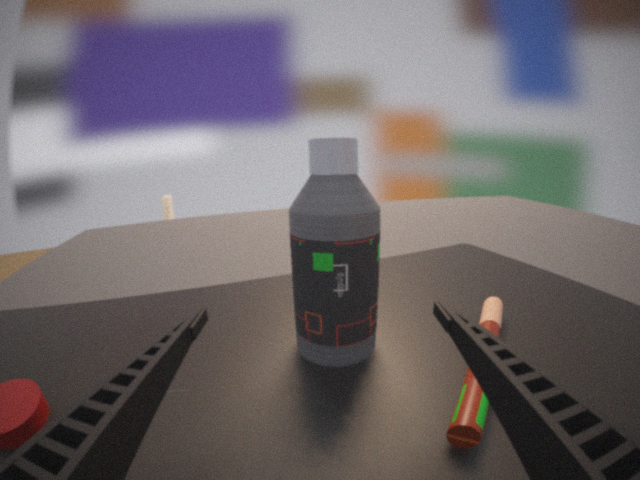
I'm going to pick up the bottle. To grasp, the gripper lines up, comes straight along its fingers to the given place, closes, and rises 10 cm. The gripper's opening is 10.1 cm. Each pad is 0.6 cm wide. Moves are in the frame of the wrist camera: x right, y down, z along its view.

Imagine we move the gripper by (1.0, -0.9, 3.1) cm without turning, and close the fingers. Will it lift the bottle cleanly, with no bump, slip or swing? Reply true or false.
false

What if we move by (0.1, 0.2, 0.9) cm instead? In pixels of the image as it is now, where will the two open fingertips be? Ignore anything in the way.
(216, 312) and (429, 306)

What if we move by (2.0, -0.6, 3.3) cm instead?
(262, 290) and (445, 282)

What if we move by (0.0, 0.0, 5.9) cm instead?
(239, 292) and (400, 287)

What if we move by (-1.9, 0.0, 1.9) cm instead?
(186, 303) and (382, 300)

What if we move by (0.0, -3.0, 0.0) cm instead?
(205, 247) and (434, 241)

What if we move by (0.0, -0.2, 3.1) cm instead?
(227, 296) and (413, 291)
